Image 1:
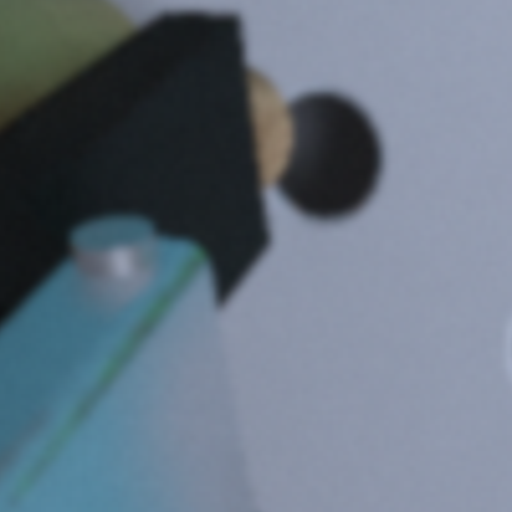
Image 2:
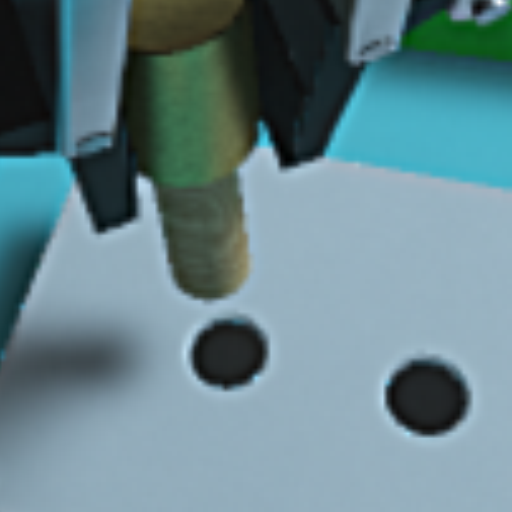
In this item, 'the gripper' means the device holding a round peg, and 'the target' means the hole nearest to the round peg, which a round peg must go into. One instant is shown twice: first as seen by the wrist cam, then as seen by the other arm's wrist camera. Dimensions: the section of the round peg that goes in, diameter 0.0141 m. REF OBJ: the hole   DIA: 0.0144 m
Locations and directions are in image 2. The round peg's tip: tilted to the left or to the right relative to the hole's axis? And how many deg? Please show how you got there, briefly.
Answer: Tip at (211, 271)
50 mm back along its center line: (179, 79)
If it were straight, that would be at (184, 91)
The difference has a component of 3.8 px to the left
At about 6.79 px/mm, that's 3.8 / 6.79 = 0.6 mm
Its rear end leans asin(0.6 / 50) = 1° that way, so its tip points to the right
So: 1° right
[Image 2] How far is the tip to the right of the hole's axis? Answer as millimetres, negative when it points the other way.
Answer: -0.6
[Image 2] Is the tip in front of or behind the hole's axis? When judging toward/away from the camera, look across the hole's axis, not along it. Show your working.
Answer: Image 2: tip at (211, 271), hole at (226, 350)
Image 1: tip at (235, 133), hole at (317, 155)
Let g be the gap along the axis, d the offset away from image 2's camera, and s the offset to the right in image 2
s ≈ -0.6 mm
In image 2 it looks 13.5 mm out along the axis: 0.47 g + 0.88 d = 13.5
In image 1 it looks 8.1 mm out along the axis: 0.37 g - 0.32 d - 0.87 s = 8.1
Solving: g = 23.1 mm, d = 3.0 mm
So: behind
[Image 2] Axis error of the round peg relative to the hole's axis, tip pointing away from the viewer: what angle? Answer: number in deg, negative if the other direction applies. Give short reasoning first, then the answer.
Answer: If it were straight, the round peg would be seen about 32° from end-on
It's seen about 34° from end-on
Its rear end leans 34 - 32 = 2° away from the viewer, so its tip points toward the viewer
So: -2
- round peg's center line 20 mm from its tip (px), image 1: (147, 127)
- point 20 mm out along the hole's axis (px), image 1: (246, 162)
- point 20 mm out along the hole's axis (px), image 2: (218, 295)
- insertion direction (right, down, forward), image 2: [0.11, 0.69, 0.72]
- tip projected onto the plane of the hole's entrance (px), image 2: (220, 336)
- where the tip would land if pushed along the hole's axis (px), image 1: (317, 127)
